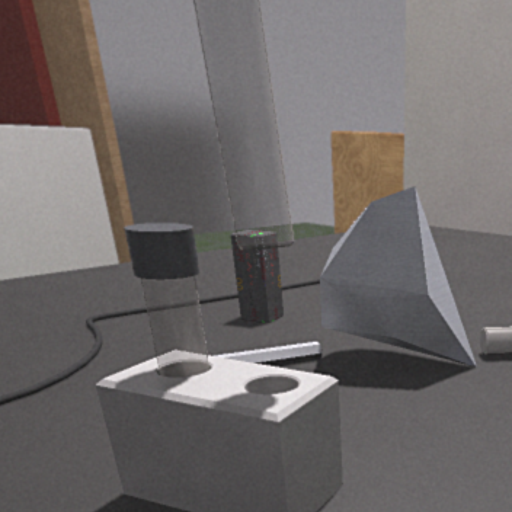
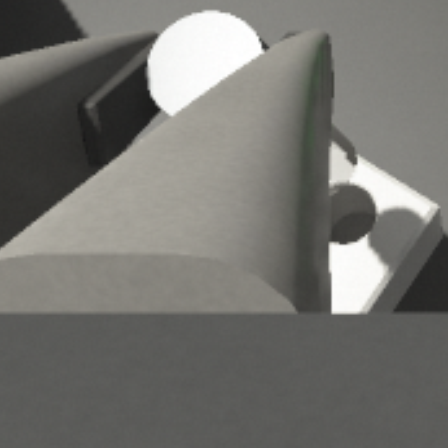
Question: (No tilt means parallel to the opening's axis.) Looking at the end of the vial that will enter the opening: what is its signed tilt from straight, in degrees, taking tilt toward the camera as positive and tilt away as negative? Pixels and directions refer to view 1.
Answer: 6°
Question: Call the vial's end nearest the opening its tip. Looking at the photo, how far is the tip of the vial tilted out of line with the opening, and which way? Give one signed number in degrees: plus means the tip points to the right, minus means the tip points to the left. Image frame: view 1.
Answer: 4°
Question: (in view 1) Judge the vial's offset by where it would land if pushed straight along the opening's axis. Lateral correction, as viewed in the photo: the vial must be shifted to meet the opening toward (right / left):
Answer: Left
